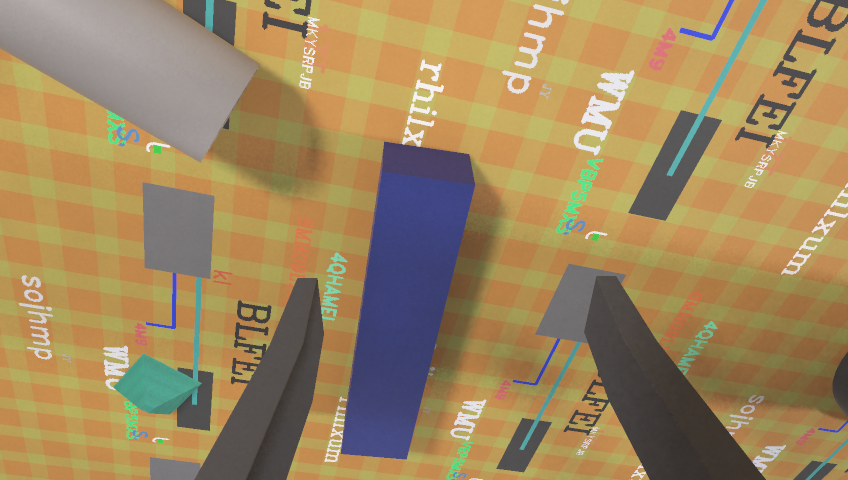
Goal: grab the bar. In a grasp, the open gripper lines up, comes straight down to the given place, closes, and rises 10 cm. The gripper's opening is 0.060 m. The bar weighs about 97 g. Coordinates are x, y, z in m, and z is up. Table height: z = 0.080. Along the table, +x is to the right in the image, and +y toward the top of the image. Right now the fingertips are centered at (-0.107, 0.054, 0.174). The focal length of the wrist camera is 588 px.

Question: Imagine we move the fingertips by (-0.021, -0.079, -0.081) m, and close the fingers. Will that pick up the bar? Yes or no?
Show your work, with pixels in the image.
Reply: Open fingertips: (313, 322) and (459, 321)
Their height above the table: 0.013 m
Way in: clear.
The fingers overlap it by 0.010 m from their tips.
Width at the pads: 0.033 m
Once gripped, the pads press on it about 5° from head-on.
Weight: about 97 g
Center of mass: (397, 322), 0.002 m horizontally from the middle of where it's gripped
The pads can hold that.
Answer: Yes
